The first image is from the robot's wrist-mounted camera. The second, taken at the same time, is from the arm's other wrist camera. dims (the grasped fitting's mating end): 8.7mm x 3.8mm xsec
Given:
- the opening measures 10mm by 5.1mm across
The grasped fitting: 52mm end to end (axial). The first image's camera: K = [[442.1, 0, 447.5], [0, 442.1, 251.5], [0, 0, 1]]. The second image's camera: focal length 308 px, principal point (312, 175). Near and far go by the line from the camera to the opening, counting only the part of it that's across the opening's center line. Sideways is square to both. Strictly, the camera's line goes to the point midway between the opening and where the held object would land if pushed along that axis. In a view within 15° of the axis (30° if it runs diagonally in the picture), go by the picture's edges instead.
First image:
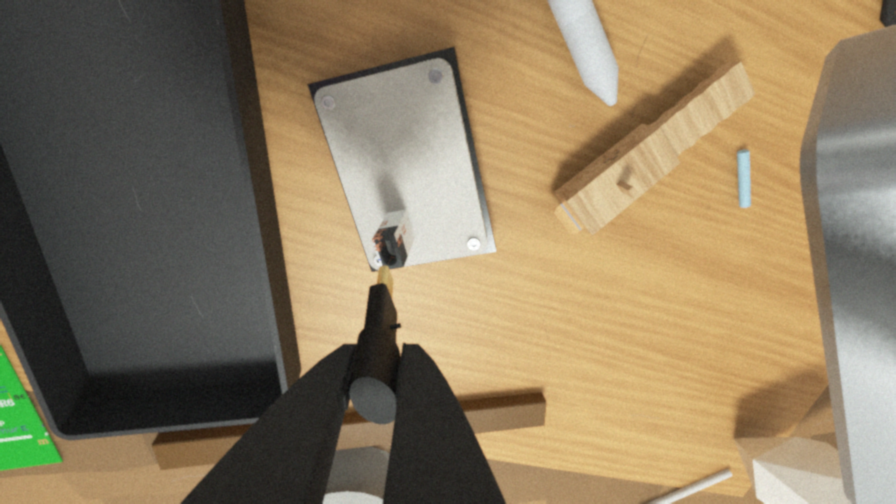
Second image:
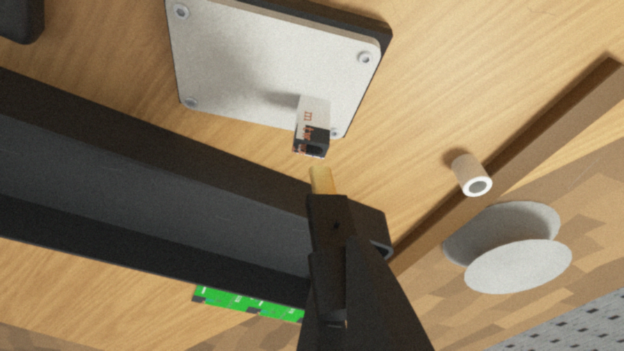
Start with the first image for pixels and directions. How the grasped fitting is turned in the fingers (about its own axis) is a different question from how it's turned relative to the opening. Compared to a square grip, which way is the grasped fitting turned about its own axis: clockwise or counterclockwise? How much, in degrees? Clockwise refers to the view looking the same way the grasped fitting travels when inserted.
12° counterclockwise
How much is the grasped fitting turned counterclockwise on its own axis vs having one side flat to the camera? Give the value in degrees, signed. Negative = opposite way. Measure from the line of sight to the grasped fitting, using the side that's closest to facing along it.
21
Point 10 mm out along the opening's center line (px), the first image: (381, 265)
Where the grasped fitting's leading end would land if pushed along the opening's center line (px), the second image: (320, 151)
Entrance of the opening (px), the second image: (310, 149)
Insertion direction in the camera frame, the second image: [0.06, -0.81, 0.58]
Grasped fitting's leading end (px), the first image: (386, 274)
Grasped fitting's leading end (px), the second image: (319, 168)
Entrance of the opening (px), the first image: (387, 253)
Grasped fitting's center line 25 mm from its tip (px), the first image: (381, 325)
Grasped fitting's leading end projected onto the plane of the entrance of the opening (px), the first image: (391, 263)
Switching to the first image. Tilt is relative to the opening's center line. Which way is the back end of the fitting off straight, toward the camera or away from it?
Away from the camera, by 5°.
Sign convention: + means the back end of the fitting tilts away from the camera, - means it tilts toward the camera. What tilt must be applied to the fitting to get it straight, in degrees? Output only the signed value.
-5
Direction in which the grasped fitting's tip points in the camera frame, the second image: [-0.15, -0.76, 0.63]
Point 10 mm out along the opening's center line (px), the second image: (308, 169)
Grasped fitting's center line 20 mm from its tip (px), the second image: (329, 213)
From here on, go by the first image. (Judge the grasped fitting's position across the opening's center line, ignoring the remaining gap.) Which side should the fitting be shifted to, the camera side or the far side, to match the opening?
The camera side, 3.3 mm.
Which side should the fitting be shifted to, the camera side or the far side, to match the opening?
The camera side, 3.3 mm.
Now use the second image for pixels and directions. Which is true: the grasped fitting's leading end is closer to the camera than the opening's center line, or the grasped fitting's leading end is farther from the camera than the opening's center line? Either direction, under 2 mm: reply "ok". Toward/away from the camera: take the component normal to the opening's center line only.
ok
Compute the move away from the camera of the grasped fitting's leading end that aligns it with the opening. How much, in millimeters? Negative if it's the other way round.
-0.8
